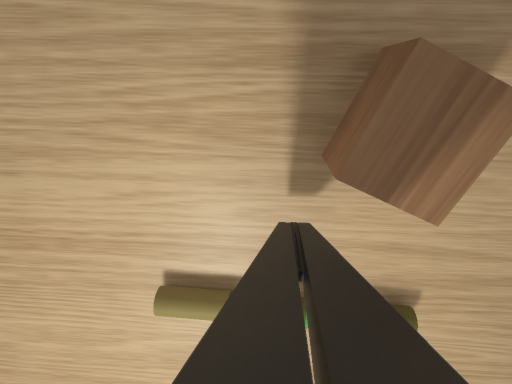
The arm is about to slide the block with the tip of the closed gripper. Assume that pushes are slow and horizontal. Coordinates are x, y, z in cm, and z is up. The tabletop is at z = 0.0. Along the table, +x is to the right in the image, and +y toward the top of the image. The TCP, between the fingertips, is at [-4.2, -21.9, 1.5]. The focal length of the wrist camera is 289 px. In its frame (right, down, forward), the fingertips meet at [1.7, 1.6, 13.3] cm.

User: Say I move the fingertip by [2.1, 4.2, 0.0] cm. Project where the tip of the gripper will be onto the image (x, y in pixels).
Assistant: [351, 135]

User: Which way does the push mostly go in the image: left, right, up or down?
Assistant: up

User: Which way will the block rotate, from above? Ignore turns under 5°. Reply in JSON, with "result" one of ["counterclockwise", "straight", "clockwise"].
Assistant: {"result": "clockwise"}

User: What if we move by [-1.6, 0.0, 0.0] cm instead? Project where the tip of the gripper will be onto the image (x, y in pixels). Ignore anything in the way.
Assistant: [259, 226]
